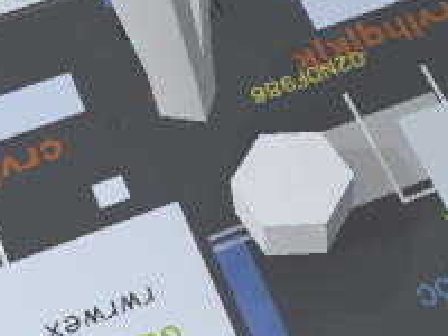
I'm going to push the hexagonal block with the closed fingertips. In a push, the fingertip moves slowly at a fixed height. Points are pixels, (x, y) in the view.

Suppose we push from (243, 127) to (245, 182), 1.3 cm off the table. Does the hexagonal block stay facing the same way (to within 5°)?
No.
